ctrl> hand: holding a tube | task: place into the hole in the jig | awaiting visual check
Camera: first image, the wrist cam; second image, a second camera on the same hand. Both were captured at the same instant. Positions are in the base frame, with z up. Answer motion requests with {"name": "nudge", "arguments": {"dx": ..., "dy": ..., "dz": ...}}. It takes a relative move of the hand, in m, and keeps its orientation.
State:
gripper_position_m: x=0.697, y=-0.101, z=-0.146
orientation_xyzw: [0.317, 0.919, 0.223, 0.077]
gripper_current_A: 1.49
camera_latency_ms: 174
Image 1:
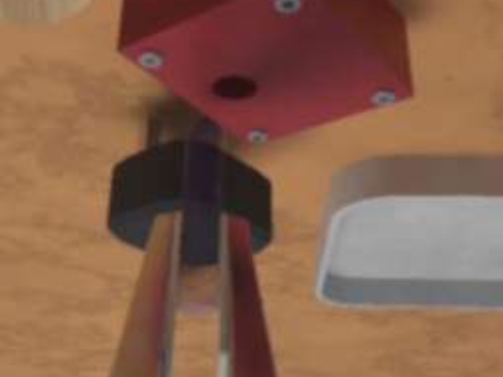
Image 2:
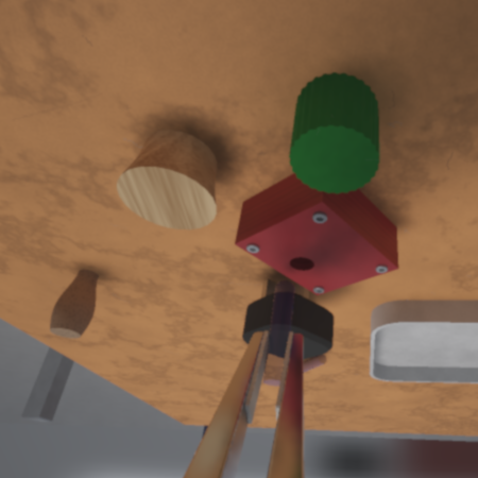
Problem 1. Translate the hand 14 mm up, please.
{"name": "nudge", "arguments": {"dx": 0.000, "dy": 0.000, "dz": 0.014}}
